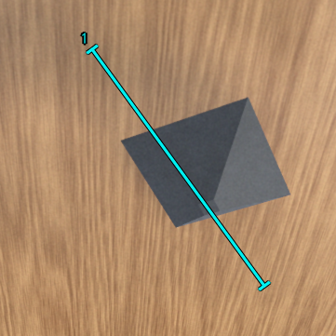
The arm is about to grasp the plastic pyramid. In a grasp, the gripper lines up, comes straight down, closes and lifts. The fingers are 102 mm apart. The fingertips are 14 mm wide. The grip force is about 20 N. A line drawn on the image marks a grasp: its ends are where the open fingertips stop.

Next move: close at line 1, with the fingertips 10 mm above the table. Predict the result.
It slips out of the fingers as they lift.
